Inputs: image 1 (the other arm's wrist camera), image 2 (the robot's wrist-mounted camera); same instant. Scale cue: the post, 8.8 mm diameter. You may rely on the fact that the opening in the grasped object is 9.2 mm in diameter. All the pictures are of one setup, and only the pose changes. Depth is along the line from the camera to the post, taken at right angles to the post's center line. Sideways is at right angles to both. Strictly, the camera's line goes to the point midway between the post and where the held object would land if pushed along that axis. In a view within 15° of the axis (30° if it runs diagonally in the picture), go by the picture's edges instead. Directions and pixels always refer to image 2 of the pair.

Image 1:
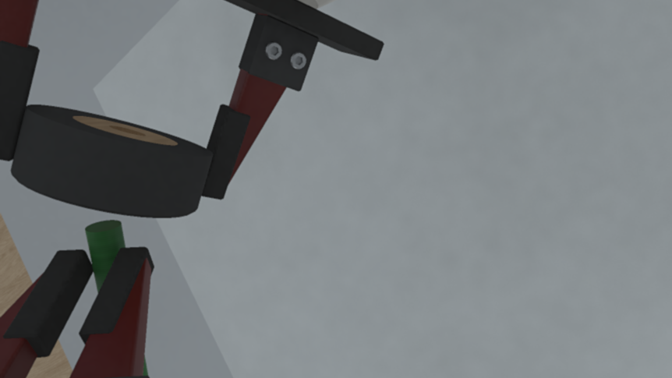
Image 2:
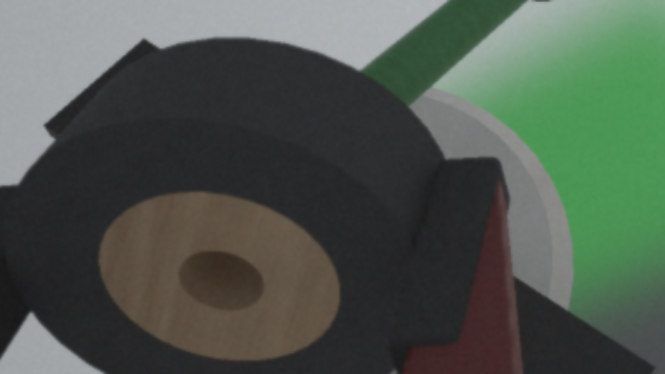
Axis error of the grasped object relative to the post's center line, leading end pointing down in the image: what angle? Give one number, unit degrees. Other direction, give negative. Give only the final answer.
-14
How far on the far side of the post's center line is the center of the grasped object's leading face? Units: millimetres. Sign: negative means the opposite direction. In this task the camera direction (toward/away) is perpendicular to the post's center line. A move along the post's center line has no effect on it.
-4
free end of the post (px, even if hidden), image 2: (304, 156)

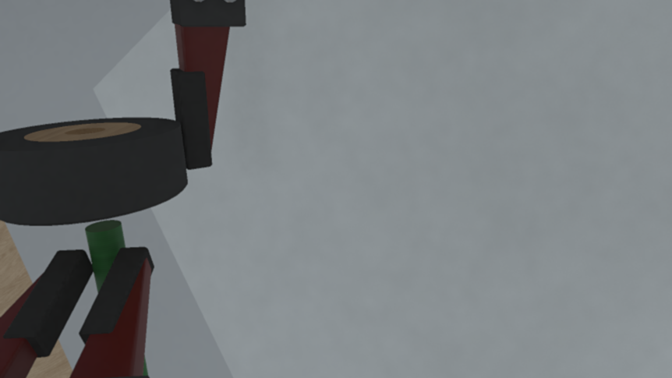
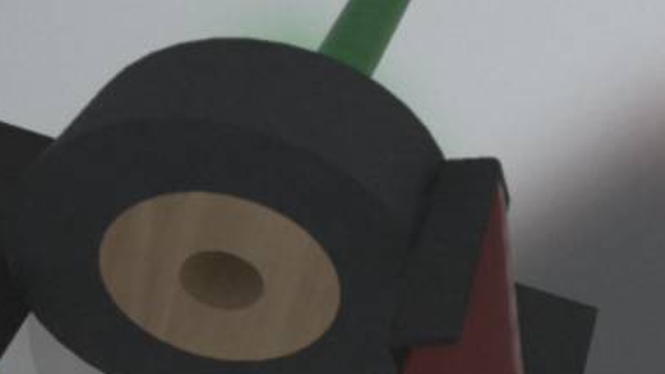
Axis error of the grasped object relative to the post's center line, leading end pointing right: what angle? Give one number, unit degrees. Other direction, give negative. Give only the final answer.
0
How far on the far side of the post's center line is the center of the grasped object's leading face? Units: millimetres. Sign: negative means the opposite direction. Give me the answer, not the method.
0
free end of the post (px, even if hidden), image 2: (299, 144)
